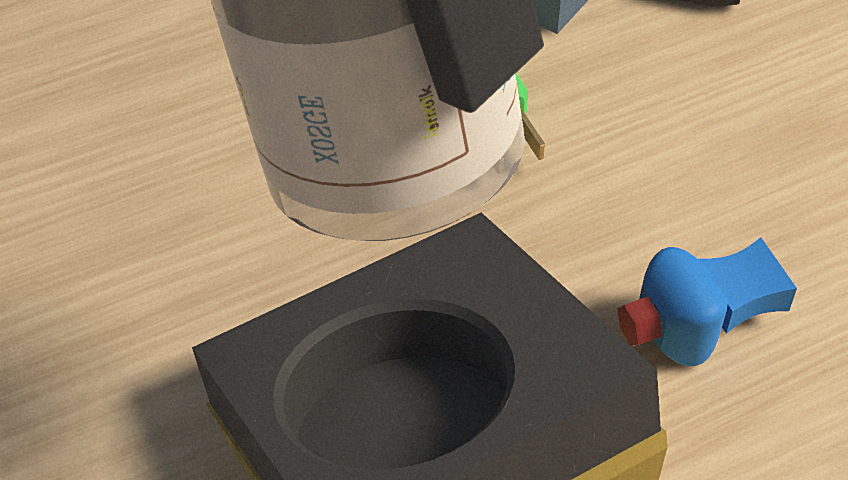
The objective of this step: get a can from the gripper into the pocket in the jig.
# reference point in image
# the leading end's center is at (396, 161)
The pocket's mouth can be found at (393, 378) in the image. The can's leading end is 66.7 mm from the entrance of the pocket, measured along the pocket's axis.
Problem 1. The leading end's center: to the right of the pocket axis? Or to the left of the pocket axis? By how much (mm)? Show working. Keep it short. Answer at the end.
Leading end at (396, 161), pocket at (393, 378)
Gap along the axis ≈ 66.7 mm
Pushed straight in, it lands at (443, 402)
Its miss has a component of 43.9 px to the right
Scale that way ≈ 4.39 px/mm
Offset = 43.9 / 4.39 = 10.0 mm
Final answer: Right, 10.0 mm
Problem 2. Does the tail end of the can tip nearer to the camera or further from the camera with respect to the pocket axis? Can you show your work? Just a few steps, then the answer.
If it were straight, the can would be seen about 56° from end-on
It's seen about 53° from end-on
Its tail end leans 56 - 53 = 3° nearer to the camera, so its leading end points further from the camera
Final answer: Nearer
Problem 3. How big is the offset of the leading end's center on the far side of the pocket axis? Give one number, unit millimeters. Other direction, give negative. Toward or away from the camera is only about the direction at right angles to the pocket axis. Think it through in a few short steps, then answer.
Leading end at (396, 161), pocket at (393, 378)
Gap along the axis ≈ 66.7 mm
Pushed straight in, it lands at (443, 402)
Its miss has a component of 33.4 px nearer to the camera
Scale that way ≈ 3.02 px/mm
Offset = 33.4 / 3.02 = 11.1 mm
Final answer: -11.1
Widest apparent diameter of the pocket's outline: 227 px
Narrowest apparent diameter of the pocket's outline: 154 px
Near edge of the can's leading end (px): (414, 236)
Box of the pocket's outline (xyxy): [281, 304, 505, 463]
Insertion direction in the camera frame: [0.14, 0.78, 0.61]
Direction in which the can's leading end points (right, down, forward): [0.17, 0.75, 0.64]
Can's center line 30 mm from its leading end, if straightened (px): (371, 29)
